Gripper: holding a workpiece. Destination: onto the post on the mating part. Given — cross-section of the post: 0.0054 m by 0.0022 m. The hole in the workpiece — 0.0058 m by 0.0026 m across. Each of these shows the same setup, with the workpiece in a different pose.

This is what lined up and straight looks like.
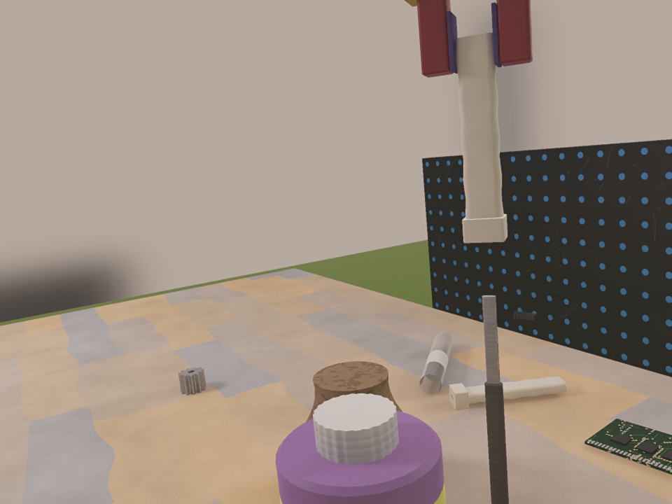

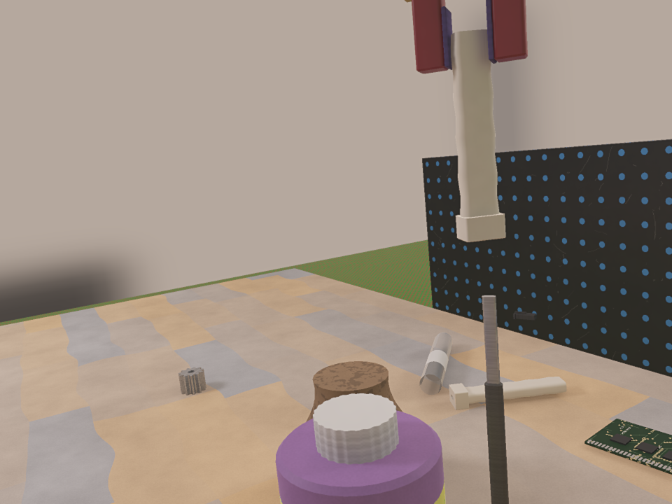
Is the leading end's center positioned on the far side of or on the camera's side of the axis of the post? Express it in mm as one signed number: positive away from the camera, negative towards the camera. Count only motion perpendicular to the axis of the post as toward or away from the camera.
-2.7
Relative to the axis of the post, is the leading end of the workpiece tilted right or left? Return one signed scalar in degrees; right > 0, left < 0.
0.0
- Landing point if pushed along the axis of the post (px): (484, 298)
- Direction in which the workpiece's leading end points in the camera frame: [0.10, 0.98, 0.16]

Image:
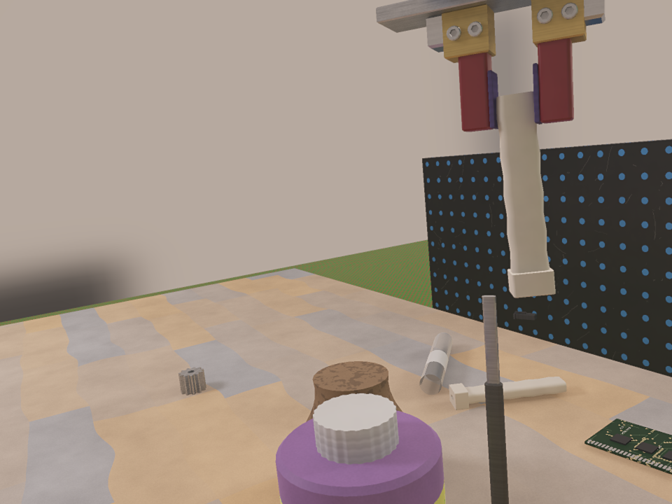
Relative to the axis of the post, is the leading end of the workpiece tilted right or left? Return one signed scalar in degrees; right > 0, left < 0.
+2.4
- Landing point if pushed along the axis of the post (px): (531, 294)
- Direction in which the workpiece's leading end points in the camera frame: [0.13, 0.98, 0.14]
